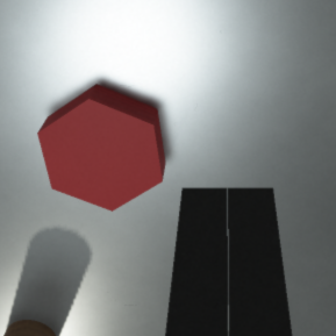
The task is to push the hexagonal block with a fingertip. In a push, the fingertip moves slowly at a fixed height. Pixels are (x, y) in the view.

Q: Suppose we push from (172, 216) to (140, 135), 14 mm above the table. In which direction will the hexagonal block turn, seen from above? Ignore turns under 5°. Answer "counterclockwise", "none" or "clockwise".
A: counterclockwise
